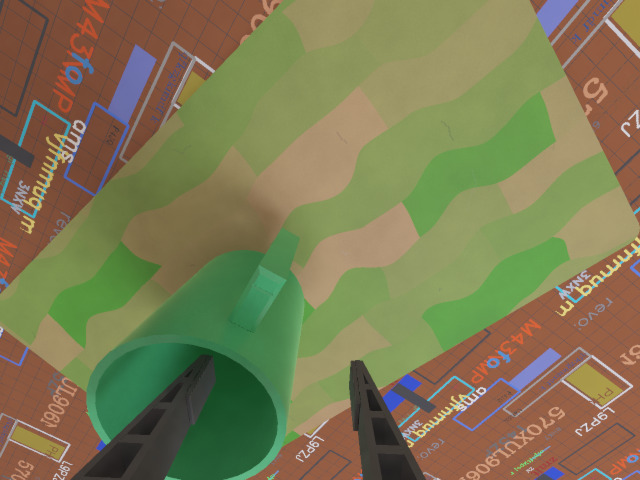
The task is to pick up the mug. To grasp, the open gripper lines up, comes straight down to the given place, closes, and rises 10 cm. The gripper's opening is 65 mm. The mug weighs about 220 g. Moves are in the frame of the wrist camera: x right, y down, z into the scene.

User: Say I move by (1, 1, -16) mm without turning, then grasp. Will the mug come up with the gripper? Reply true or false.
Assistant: true

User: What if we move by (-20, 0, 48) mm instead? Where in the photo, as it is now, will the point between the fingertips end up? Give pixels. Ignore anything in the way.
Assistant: (261, 335)

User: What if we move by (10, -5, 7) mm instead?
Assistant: (303, 354)

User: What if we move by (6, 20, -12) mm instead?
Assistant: (292, 429)

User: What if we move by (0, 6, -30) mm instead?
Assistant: (270, 425)
